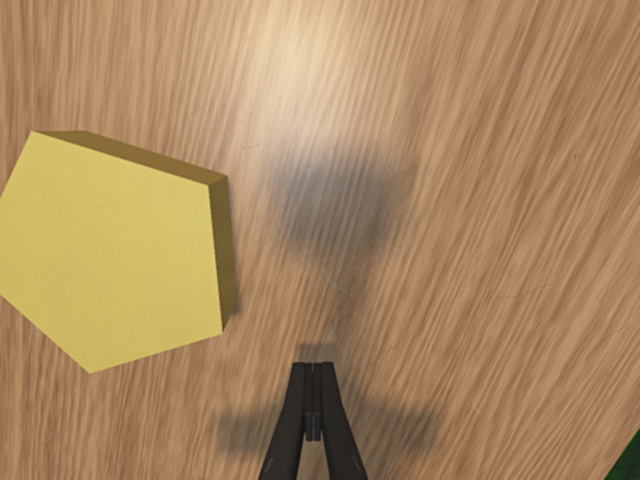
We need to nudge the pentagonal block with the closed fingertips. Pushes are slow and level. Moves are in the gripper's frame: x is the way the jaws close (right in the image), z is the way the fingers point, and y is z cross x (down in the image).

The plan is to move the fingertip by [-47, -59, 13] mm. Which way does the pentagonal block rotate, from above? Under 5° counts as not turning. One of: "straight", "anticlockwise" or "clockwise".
anticlockwise
